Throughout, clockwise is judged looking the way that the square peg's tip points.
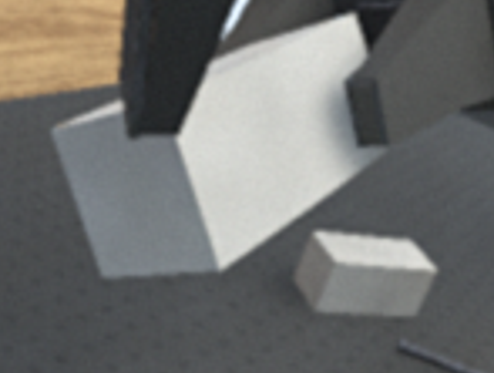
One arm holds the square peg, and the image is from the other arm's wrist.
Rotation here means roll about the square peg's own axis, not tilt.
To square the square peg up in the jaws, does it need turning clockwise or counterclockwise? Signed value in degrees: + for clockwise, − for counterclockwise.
-10
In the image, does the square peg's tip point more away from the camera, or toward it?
toward
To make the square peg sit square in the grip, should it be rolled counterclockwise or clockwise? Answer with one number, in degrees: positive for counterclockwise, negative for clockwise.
+10
